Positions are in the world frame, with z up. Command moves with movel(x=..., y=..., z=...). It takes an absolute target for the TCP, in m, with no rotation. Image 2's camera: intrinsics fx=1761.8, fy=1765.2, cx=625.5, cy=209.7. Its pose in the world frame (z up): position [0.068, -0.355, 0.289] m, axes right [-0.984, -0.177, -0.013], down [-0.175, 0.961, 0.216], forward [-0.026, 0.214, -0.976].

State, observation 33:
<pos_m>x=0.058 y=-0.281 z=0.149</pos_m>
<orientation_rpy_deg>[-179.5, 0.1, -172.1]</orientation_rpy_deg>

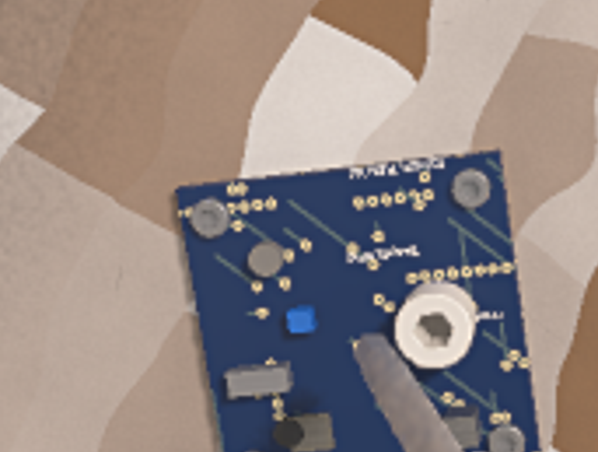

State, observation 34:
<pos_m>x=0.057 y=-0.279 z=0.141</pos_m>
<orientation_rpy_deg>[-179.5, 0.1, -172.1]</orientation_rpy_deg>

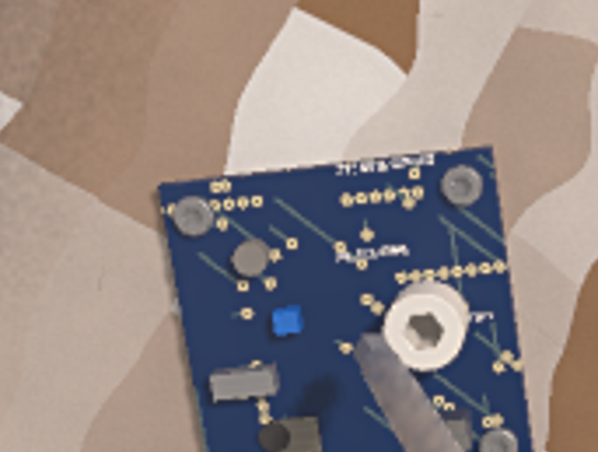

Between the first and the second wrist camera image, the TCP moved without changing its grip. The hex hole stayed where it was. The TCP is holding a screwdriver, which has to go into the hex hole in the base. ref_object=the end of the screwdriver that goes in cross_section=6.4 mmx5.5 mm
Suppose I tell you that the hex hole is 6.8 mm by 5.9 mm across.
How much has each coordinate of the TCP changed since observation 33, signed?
x=-0.001 y=0.002 z=-0.008
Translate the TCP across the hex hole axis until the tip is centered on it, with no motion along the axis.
movel(x=0.050, y=-0.280, z=0.141)
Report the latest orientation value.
[-179.5, 0.1, -172.1]
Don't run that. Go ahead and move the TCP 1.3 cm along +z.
movel(x=0.057, y=-0.279, z=0.154)
